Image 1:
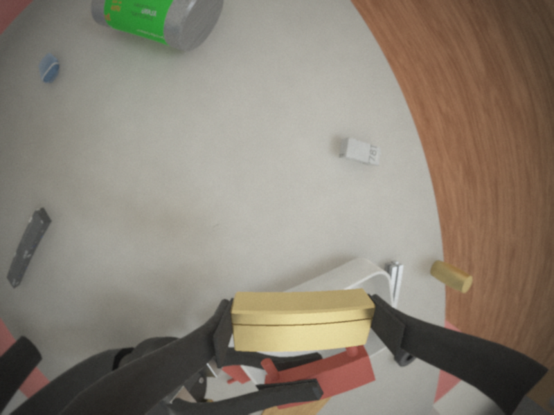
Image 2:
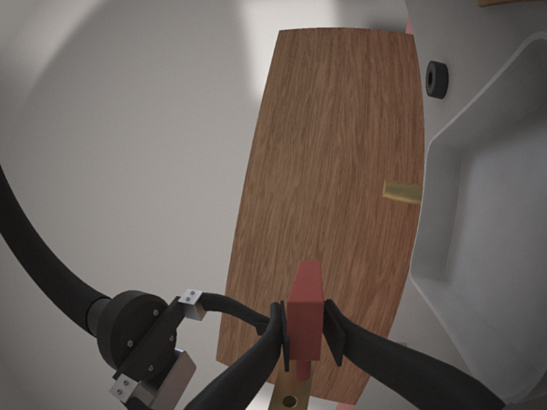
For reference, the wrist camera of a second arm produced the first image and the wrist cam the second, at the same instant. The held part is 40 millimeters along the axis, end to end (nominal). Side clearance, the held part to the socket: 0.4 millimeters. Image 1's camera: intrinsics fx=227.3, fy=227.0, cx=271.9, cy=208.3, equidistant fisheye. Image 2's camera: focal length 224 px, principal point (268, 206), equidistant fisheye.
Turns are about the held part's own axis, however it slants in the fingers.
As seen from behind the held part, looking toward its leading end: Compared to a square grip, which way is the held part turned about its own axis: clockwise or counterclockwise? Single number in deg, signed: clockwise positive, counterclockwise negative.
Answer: +11.3
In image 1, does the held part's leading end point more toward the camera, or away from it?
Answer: Toward
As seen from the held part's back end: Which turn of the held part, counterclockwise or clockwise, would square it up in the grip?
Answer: Counterclockwise
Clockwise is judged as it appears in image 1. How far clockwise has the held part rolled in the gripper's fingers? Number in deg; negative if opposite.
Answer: -11.3
